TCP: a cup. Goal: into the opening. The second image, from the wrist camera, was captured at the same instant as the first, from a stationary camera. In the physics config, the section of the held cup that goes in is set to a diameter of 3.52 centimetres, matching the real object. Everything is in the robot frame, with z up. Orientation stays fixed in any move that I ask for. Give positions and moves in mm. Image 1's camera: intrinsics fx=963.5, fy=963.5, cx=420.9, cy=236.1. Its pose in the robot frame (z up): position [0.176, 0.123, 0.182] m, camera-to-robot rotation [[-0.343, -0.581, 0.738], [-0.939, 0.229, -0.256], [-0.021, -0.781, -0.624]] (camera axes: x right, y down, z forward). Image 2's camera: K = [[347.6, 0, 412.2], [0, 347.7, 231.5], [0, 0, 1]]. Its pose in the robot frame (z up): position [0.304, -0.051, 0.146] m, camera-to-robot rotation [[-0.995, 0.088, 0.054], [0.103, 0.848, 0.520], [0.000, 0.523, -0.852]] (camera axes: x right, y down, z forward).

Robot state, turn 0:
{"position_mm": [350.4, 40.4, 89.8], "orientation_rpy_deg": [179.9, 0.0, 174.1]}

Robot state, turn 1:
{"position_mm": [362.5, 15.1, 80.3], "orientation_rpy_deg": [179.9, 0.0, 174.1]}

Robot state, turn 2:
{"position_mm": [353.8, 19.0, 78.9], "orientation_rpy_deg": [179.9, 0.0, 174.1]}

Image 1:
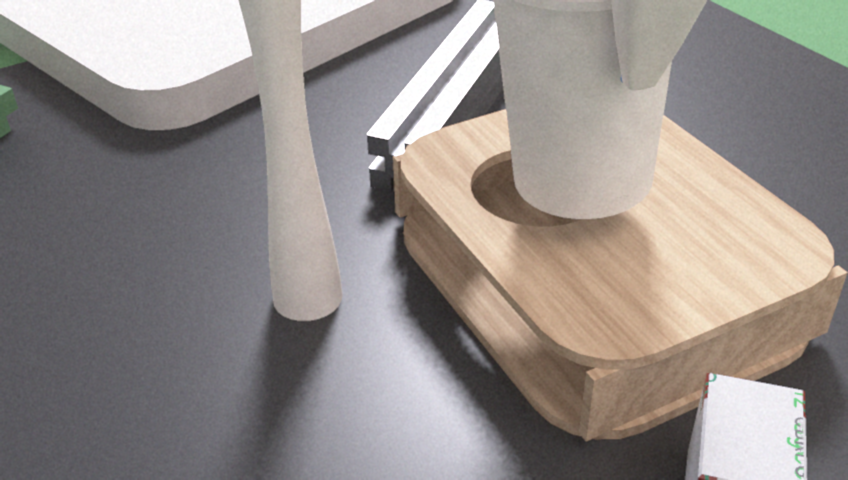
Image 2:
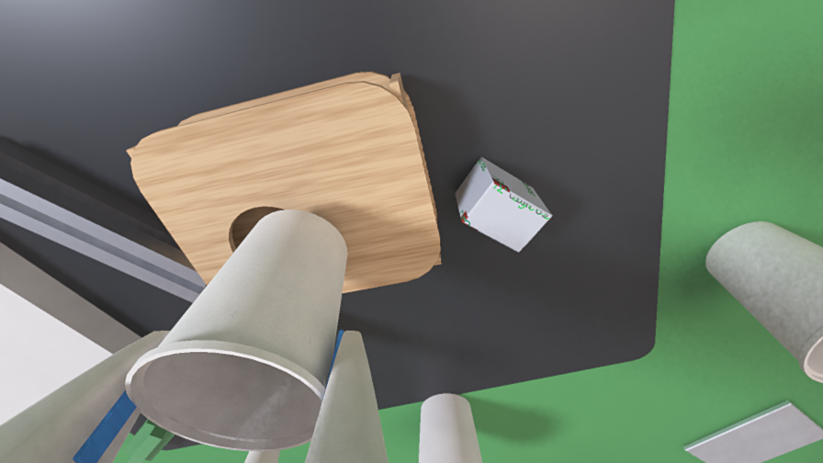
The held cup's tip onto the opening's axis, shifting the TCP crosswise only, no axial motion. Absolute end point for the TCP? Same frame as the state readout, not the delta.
[368.8, 23.8, 78.9]

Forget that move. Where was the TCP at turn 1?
[362.5, 15.1, 80.3]
